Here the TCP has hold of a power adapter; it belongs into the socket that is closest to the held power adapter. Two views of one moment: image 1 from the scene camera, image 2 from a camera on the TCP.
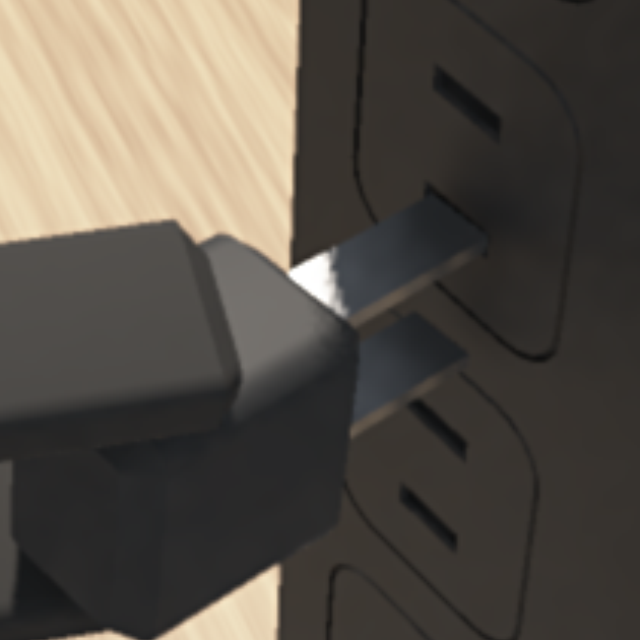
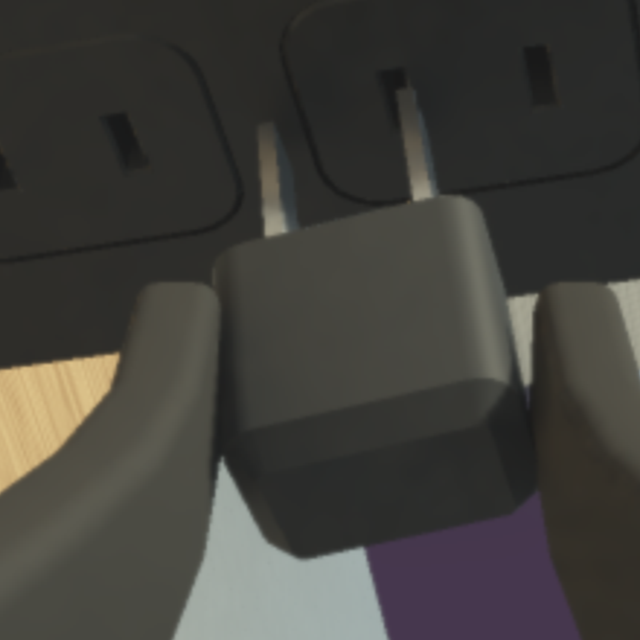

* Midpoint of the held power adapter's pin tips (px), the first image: (452, 279)
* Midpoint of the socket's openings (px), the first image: (461, 162)
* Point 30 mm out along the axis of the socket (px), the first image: (148, 340)
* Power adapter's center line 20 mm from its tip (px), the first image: (265, 389)
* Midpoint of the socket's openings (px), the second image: (469, 90)
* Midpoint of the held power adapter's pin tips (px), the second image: (342, 127)
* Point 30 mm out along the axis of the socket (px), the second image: (481, 343)
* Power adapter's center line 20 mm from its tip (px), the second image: (363, 295)
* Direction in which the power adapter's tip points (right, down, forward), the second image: [-0.10, -0.72, 0.69]
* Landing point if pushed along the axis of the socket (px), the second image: (343, 120)
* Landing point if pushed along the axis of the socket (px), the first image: (461, 274)
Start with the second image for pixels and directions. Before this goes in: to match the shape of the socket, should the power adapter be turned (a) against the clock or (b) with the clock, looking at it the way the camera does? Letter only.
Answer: b
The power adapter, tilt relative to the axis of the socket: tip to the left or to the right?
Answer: Left
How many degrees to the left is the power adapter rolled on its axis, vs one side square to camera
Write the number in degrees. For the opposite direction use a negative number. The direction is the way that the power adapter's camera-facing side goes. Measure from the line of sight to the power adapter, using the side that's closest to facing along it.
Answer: 9.2
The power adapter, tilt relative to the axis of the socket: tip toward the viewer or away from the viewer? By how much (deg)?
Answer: 2.1° toward
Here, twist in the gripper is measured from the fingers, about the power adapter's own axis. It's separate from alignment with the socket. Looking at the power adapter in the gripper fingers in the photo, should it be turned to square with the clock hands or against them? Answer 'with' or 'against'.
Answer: with
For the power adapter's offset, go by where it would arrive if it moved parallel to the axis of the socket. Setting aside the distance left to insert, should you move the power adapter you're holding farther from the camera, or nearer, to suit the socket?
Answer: Nearer
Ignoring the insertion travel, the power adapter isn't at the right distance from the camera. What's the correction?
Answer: Bring it closer to the camera.
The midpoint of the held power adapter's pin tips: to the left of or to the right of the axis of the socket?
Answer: Left
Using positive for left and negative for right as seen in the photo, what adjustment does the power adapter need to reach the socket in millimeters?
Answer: -11.3 mm
